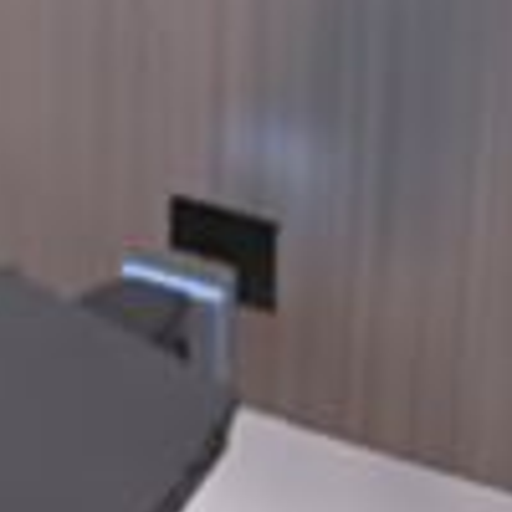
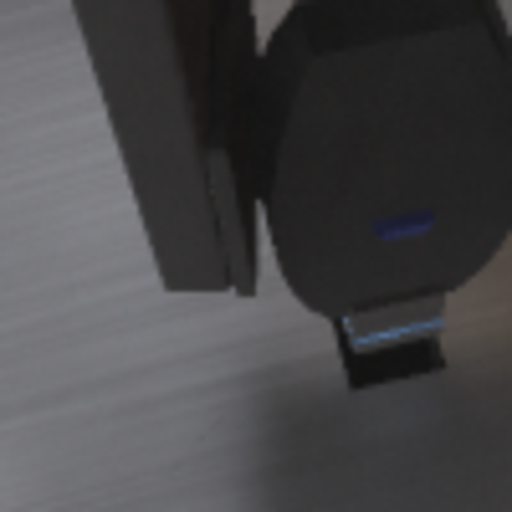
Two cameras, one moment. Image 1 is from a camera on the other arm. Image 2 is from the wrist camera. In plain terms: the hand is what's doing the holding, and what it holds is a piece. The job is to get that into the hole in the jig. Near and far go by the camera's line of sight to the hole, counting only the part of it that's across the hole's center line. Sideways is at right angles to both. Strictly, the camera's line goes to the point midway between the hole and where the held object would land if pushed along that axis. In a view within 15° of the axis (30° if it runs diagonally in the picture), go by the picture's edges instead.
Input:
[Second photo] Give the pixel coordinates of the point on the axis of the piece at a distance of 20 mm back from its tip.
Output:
[386, 181]
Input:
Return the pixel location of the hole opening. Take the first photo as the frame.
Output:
[222, 254]
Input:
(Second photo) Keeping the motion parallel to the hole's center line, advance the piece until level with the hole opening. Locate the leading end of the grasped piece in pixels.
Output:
[386, 336]
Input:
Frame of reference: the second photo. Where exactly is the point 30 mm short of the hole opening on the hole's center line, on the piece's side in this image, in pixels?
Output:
[382, 128]
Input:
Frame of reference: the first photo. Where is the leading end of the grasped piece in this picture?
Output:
[199, 285]
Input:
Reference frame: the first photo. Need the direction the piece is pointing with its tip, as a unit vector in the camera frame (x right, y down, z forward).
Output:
[0.50, -0.47, 0.73]
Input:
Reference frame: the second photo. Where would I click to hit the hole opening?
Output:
[386, 336]
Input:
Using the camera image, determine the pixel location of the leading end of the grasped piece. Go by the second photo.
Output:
[386, 316]
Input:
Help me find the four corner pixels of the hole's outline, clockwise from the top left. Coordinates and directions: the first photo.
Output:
[170, 192], [278, 222], [275, 315], [169, 284]
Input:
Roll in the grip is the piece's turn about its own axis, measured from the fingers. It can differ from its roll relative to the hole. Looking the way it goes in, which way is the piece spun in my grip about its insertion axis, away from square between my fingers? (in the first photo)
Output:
Counterclockwise
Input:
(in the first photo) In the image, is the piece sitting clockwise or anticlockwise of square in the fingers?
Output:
anticlockwise
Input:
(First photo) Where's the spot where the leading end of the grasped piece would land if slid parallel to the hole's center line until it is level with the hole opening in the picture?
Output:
[223, 254]
